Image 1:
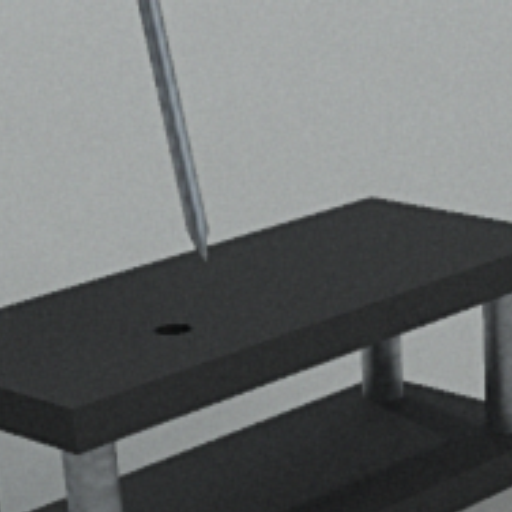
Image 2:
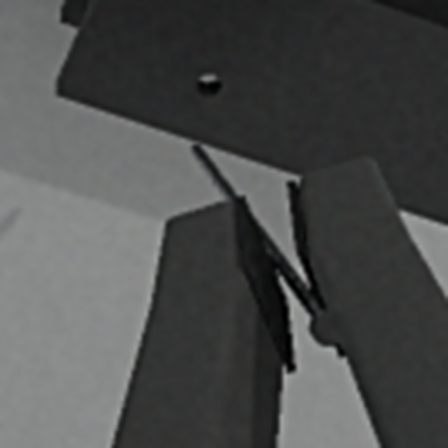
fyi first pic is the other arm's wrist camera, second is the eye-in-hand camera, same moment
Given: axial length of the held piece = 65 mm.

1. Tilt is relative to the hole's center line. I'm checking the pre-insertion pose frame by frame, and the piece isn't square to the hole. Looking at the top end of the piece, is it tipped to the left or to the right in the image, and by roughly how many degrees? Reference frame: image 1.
To the left, about 7°
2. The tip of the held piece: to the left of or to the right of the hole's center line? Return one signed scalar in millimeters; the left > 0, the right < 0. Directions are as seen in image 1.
-3.6
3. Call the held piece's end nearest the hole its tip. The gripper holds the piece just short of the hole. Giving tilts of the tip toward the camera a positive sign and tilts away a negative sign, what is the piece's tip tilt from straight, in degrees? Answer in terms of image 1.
+17°
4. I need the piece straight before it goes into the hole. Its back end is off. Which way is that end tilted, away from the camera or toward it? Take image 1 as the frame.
Away from the camera.
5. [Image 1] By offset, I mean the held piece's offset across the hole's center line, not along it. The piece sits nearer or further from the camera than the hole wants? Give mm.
Nearer, 5.0 mm.
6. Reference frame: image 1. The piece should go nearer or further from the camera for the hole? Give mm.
Further, 5.0 mm.
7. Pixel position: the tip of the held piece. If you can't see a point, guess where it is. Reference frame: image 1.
(204, 261)
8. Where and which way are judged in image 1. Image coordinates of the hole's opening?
(173, 329)
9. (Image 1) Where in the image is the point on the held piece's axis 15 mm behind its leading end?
(169, 100)
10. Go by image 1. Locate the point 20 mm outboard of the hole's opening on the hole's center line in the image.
(152, 122)
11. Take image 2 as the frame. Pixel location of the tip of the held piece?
(192, 144)
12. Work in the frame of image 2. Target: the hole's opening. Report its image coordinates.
(209, 86)
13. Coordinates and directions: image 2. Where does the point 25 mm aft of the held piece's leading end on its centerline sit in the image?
(236, 204)
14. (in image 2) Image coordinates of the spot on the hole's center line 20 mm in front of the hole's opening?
(215, 160)
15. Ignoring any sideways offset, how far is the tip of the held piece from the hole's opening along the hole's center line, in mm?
7.8 mm
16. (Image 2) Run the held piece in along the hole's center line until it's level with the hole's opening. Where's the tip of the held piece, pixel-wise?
(190, 116)
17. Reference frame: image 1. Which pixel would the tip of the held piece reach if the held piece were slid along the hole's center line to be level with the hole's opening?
(211, 341)
